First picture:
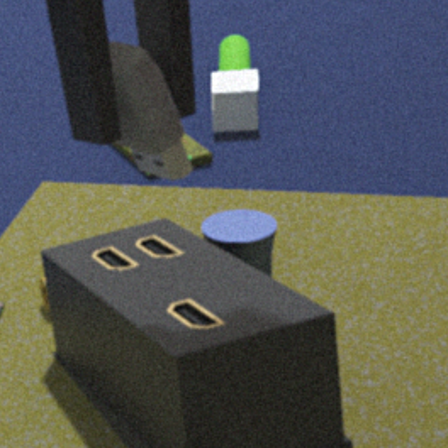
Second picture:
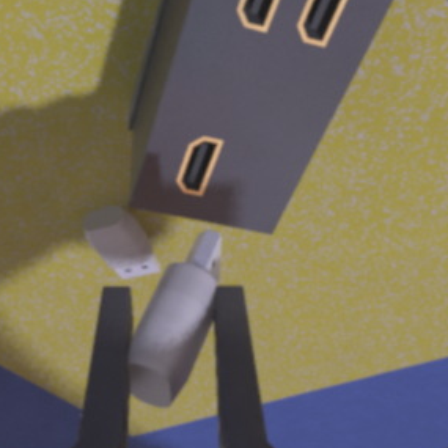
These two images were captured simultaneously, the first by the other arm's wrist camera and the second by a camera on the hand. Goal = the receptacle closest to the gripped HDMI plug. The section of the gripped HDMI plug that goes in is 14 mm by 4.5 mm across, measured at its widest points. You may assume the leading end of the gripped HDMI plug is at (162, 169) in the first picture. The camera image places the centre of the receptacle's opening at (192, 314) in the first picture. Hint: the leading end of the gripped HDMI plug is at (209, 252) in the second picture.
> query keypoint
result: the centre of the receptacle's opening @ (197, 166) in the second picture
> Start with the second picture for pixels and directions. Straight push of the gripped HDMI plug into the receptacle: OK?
No. Tilt the gripped HDMI plug's back end 22° to the right and 5° nearer to the camera, pivoting on its tip. Twist it 15° clockwise, as seen from its back end. Move the gripped HDMI plug 2 mm to the left and 6 mm further from the camera. Then slide it straight in.
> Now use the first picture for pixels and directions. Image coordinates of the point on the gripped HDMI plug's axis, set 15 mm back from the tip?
(139, 114)
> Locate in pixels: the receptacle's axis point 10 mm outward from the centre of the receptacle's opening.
(187, 272)
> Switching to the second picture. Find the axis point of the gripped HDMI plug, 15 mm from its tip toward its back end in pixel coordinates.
(180, 316)
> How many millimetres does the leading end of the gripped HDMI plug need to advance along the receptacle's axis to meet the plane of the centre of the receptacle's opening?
32 mm
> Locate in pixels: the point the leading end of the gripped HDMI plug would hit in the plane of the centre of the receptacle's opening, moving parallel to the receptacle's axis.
(205, 144)
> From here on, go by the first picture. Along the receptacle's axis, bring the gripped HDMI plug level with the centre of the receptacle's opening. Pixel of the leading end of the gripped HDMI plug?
(179, 305)
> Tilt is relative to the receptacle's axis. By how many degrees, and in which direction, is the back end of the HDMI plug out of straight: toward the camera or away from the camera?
19°, toward the camera
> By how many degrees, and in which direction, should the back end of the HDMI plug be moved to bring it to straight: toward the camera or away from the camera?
19°, away from the camera
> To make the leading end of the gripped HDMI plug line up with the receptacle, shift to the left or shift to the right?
right
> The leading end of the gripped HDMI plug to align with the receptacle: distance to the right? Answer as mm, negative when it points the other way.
3
